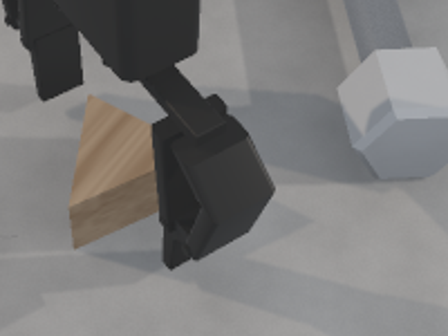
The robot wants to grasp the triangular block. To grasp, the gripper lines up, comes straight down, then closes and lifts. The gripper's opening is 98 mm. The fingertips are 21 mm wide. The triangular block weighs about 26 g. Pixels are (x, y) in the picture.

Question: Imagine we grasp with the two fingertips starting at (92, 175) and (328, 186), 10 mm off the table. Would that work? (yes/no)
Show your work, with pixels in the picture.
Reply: Way in: a finger hits the triangular block at (75, 166).
Answer: no
